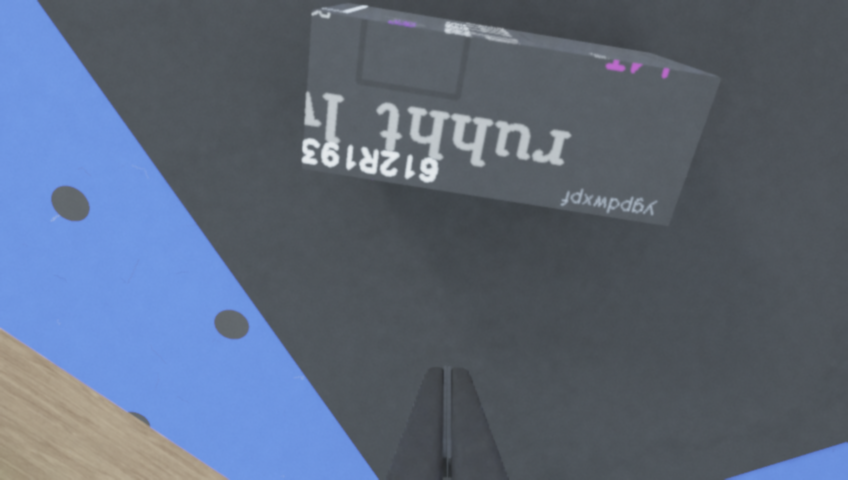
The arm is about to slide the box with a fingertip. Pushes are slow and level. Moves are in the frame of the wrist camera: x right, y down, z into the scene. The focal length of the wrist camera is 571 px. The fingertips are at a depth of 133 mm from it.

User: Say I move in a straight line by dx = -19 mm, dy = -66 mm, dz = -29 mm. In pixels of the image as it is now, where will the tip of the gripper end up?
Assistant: (352, 51)

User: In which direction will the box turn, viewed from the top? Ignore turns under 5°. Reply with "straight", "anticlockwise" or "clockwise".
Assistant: clockwise
